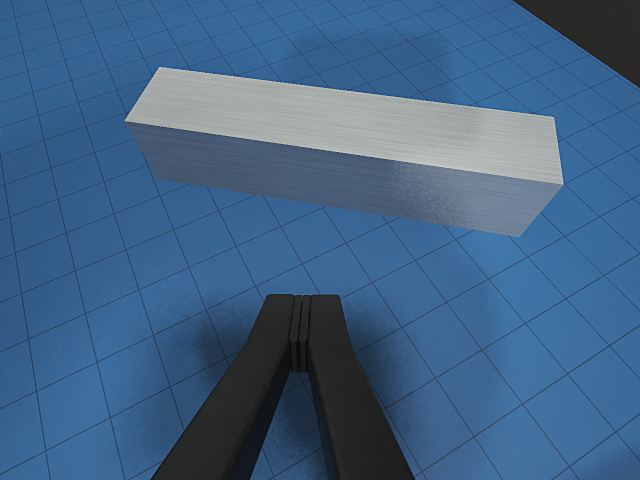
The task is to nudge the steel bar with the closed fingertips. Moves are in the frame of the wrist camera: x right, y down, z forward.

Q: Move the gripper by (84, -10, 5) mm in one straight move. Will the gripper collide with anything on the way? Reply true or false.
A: false
